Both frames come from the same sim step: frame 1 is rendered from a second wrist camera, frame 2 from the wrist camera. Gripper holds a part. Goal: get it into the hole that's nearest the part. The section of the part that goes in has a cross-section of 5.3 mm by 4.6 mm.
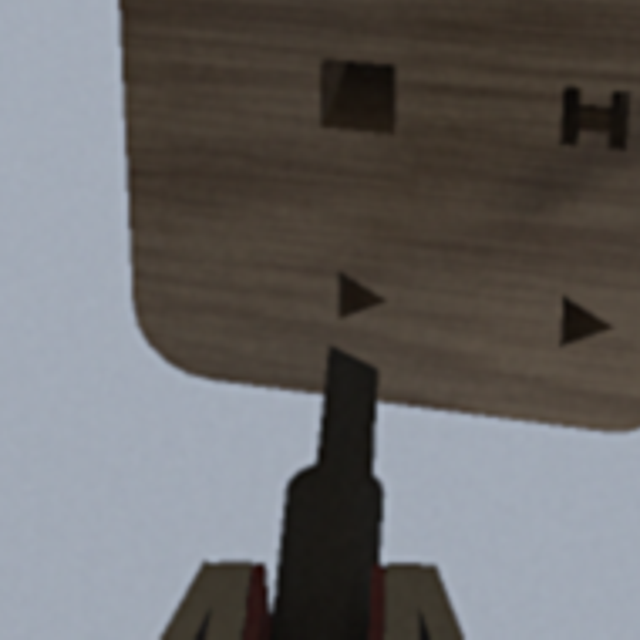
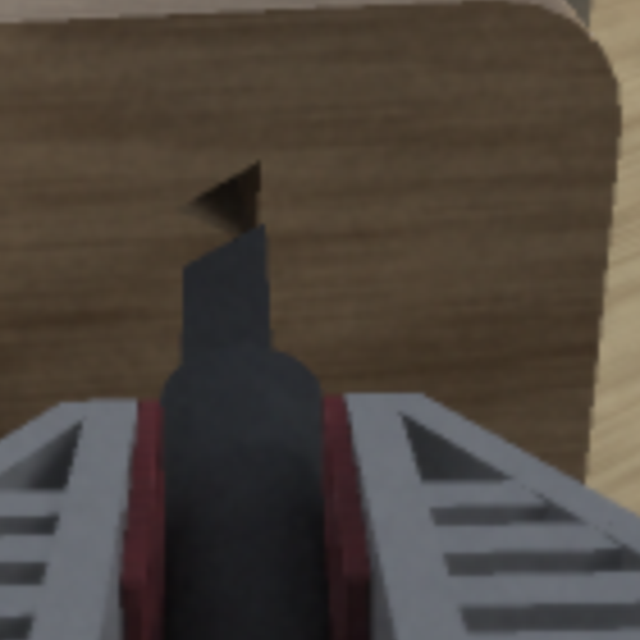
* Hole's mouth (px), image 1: [354, 297]
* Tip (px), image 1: [346, 368]
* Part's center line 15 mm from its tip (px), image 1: [333, 506]
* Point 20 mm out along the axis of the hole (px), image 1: [309, 458]
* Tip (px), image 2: [238, 263]
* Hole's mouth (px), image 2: [231, 206]
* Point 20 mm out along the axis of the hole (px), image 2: [285, 383]
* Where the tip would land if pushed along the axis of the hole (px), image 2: [217, 194]
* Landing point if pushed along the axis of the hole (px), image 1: [362, 305]

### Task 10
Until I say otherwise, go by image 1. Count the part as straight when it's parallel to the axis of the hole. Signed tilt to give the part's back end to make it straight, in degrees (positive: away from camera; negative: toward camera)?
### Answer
+2.3°

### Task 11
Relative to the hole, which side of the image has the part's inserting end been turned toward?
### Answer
Left

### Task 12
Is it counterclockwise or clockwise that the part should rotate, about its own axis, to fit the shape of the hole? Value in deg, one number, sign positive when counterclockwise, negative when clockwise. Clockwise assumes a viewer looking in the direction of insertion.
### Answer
-1.6

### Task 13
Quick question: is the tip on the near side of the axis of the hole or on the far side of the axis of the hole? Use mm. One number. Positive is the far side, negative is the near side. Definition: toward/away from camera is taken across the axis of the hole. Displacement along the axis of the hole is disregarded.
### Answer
+1

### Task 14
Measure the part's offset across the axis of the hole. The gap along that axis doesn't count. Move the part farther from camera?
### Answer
No
